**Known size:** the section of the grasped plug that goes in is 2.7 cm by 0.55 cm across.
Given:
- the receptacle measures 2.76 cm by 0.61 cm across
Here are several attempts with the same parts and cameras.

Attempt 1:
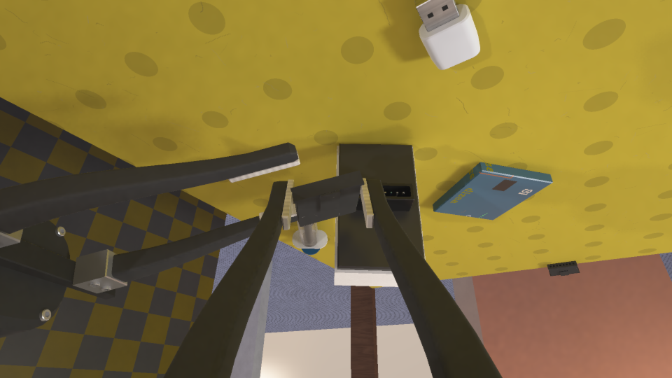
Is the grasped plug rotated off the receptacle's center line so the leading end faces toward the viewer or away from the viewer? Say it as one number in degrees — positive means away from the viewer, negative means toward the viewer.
3
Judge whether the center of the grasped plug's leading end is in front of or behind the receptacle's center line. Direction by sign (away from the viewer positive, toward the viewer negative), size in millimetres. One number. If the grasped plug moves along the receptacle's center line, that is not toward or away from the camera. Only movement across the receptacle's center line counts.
-19
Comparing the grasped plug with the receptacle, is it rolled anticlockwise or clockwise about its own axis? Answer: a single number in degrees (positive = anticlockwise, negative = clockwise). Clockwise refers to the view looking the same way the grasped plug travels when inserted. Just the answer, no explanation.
18
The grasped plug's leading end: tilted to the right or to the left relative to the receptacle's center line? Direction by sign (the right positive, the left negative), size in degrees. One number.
-2
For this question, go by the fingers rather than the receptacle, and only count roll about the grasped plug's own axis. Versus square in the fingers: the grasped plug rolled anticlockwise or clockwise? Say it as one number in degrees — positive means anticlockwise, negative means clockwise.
16
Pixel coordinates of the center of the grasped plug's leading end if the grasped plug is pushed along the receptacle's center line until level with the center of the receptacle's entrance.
(326, 217)

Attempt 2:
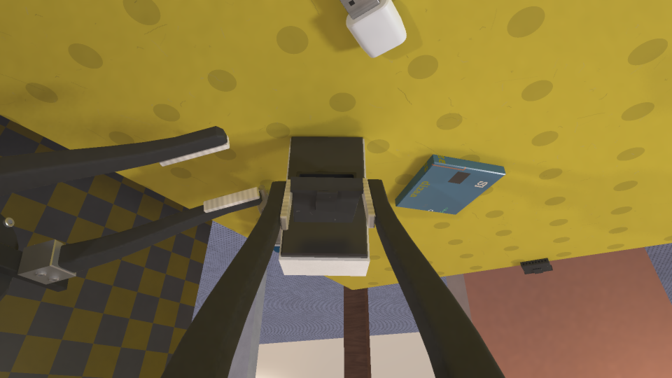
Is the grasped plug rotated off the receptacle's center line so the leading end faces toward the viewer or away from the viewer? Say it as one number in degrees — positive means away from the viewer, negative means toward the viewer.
0
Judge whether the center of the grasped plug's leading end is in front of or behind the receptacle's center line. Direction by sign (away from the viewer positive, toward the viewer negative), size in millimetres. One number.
-23
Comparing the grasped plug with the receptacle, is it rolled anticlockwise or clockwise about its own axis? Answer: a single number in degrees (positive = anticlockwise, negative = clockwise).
2
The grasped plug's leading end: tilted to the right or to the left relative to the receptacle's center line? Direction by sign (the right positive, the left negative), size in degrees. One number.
-4
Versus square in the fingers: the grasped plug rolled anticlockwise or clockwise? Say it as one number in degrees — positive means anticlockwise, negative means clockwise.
0
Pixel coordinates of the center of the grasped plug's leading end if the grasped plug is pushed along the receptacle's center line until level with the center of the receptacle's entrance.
(323, 220)

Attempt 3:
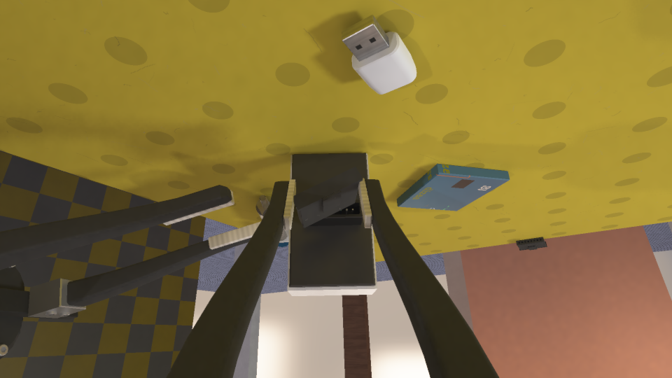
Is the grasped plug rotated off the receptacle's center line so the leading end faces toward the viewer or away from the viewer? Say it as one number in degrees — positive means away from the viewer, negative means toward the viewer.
2
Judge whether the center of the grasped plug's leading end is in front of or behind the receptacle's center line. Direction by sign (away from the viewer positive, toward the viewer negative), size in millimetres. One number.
-4
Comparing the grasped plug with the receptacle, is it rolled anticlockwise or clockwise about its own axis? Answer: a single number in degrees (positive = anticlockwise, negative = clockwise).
26
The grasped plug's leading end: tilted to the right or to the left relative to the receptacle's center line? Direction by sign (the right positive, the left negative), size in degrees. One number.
-1
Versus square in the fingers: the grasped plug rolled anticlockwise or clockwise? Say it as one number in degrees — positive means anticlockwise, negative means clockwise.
26
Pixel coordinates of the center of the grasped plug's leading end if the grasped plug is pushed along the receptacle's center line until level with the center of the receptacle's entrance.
(327, 216)

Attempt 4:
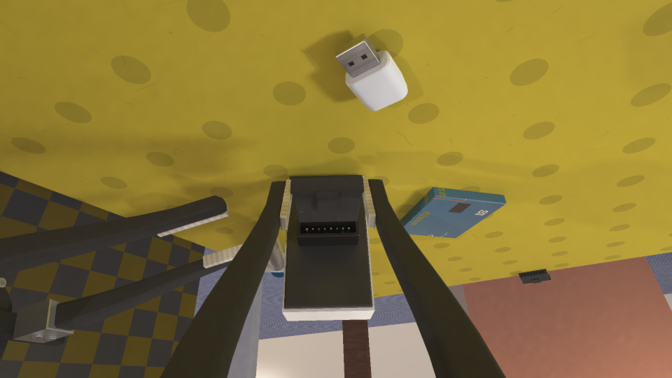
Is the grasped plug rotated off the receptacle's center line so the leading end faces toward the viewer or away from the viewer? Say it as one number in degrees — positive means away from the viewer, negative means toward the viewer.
0
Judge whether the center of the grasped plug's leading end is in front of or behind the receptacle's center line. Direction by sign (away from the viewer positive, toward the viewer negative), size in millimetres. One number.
0
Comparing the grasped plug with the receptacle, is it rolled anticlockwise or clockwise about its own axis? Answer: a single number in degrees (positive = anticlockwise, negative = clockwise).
0
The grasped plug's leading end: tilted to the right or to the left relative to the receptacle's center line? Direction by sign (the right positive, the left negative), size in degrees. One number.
0
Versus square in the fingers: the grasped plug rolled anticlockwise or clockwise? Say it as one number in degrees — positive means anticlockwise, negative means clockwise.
0
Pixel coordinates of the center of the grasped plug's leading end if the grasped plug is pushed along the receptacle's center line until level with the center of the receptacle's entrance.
(327, 227)
